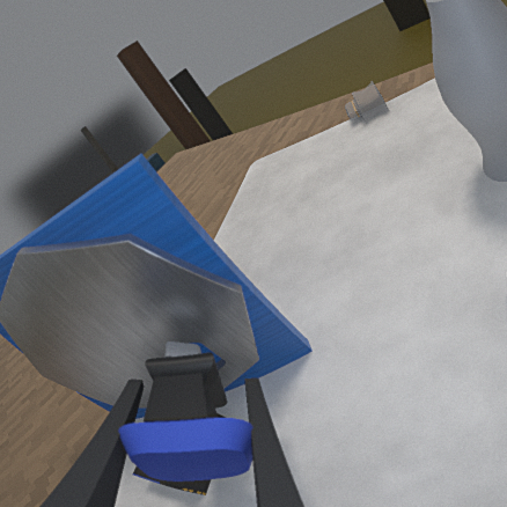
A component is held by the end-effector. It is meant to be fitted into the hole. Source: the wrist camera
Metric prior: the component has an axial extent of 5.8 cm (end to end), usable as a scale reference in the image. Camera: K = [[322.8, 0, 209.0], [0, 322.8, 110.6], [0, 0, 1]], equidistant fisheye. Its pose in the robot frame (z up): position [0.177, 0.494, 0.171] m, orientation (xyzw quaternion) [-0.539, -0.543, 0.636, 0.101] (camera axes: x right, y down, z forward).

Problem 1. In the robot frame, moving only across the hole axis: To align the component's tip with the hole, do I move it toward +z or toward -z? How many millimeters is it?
13.3 mm -z
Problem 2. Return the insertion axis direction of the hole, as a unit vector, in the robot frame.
[-0.83, -0.55, 0.00]
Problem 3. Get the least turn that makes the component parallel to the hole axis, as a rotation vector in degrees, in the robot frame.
[0, 0, 0]
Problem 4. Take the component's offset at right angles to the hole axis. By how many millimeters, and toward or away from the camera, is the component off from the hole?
12.1 mm toward the camera.
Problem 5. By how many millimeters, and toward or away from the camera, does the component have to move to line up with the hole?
12.1 mm away from the camera.
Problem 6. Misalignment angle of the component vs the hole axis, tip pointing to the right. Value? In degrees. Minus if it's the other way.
0
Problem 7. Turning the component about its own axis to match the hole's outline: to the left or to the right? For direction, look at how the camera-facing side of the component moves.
Left
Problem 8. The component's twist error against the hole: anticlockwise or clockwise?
The twist error is clockwise.
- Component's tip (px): (188, 359)
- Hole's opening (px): (200, 358)
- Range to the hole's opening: 18.3 cm
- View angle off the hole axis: 53 deg
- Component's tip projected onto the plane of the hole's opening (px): (188, 345)
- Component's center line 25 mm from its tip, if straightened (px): (189, 401)
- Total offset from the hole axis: 13.5 mm
